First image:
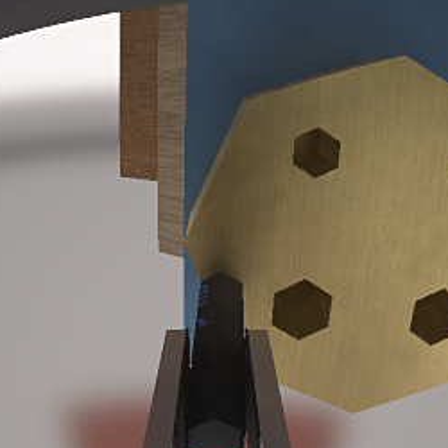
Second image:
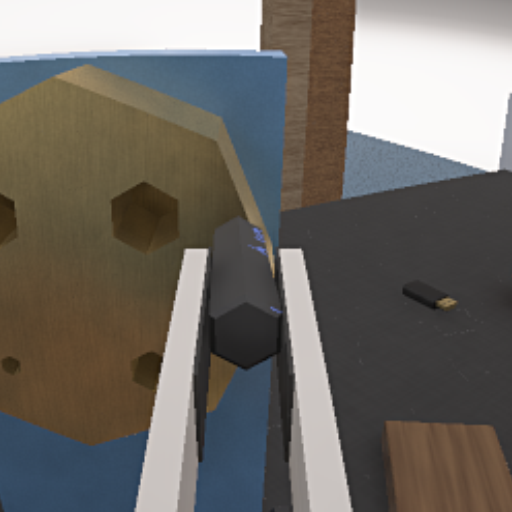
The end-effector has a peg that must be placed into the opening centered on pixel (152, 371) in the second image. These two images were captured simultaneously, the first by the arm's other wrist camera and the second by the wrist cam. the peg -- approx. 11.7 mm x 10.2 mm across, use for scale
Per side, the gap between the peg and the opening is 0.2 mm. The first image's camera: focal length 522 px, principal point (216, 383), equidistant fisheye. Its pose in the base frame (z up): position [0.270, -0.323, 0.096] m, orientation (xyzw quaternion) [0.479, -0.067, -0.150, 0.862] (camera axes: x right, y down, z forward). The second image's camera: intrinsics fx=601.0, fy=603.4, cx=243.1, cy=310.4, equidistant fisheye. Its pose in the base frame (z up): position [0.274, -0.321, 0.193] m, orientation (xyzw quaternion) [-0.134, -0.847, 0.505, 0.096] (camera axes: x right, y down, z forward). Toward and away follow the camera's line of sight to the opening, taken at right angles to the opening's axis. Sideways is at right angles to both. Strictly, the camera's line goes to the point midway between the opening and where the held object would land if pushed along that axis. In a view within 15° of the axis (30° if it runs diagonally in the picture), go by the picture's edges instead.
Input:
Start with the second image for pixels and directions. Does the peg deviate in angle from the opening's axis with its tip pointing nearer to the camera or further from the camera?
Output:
Further

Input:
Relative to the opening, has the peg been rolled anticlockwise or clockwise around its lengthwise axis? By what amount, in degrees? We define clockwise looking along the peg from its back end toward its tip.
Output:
Anticlockwise, 2°

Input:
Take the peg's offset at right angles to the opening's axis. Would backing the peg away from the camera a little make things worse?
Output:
No

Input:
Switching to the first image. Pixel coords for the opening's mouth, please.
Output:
(316, 152)

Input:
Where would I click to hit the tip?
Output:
(221, 291)

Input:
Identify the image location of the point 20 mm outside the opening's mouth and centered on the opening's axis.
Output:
(335, 165)

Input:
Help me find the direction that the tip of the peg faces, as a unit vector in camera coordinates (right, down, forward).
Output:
[0.03, -0.63, 0.78]

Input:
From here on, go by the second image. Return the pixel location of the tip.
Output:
(238, 241)

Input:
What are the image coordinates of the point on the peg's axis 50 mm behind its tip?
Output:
(246, 332)

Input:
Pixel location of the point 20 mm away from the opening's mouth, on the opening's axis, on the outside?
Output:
(141, 422)

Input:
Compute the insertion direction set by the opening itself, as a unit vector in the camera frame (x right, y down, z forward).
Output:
[0.00, -0.47, 0.88]

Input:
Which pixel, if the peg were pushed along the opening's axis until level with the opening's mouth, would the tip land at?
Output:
(238, 240)

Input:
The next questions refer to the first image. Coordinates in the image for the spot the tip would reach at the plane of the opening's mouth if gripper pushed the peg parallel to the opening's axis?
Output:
(221, 290)
